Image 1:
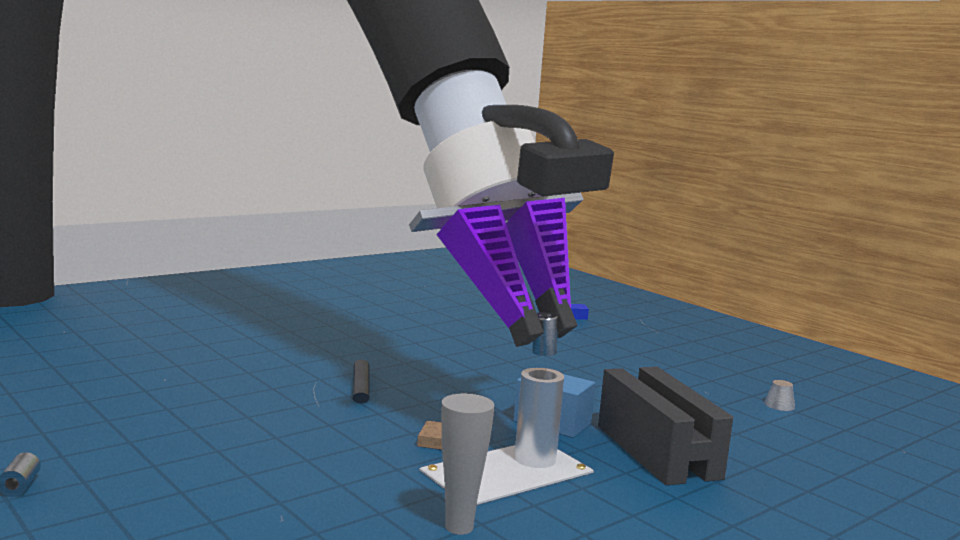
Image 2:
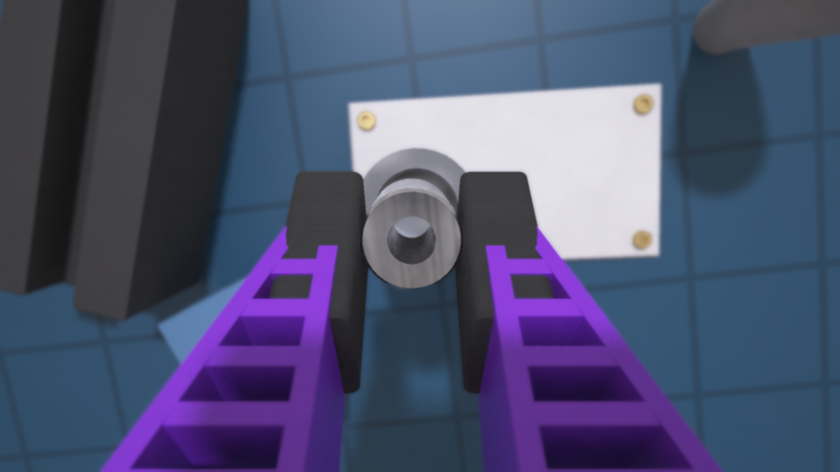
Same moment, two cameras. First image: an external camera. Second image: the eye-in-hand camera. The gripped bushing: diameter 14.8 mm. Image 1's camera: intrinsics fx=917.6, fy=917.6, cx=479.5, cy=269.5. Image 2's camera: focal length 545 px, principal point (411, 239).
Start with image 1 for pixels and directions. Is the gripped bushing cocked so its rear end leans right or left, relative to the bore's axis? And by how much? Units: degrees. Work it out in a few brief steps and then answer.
Tip at (544, 352)
20 mm back along its center line: (545, 320)
If it were straight, that would be at (547, 320)
The difference has a component of 2.2 px left
At about 1.68 px/mm, that's 2.2 / 1.68 = 1.3 mm
Its rear end leans asin(1.3 / 20) = 4° that way, so its tip points right
=> 4° left
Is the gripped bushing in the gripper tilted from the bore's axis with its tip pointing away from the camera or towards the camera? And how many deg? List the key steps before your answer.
If it were straight, the gripped bushing would be seen about 72° from end-on
It's seen about 71° from end-on
Its rear end leans 72 - 71 = 1° towards the camera, so its tip points away from the camera
=> 1° away
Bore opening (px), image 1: (542, 374)
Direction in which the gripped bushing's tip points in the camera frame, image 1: [0.00, 0.97, 0.24]
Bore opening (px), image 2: (416, 210)
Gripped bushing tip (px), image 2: (411, 218)
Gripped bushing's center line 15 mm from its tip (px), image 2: (411, 231)
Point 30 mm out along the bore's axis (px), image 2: (404, 229)
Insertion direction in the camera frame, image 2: [0.07, -0.15, 0.99]
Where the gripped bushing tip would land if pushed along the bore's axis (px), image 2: (416, 211)
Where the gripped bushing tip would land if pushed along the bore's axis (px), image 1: (542, 374)
